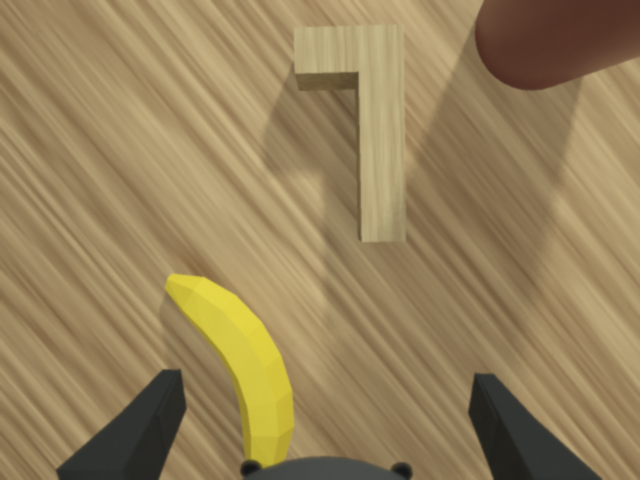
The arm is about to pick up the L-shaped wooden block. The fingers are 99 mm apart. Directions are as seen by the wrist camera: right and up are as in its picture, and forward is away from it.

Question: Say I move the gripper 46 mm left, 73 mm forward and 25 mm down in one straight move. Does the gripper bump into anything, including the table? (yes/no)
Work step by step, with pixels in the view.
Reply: Path of the gripper's tip: (326, 390) to (234, 389)
Height above the table: 89 mm to 18 mm
Nothing is in the way.
Answer: no

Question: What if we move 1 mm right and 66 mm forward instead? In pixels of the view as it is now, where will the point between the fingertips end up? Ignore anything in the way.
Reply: (326, 344)

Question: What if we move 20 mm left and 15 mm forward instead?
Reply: (273, 378)

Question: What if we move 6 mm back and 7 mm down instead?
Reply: (326, 419)

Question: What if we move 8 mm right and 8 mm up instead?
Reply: (349, 367)

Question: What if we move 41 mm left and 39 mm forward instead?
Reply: (231, 359)

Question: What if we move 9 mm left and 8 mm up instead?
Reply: (300, 367)

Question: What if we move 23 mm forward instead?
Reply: (325, 371)

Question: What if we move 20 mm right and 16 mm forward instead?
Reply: (377, 376)
